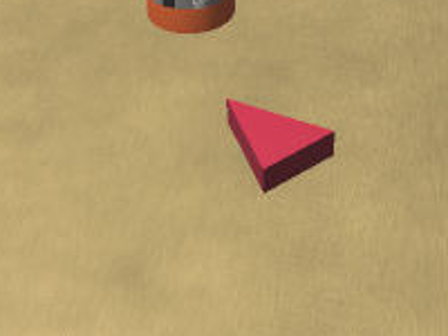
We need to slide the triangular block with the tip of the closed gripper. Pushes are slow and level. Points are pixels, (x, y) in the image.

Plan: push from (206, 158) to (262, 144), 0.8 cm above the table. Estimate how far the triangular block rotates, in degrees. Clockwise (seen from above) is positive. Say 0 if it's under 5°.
0
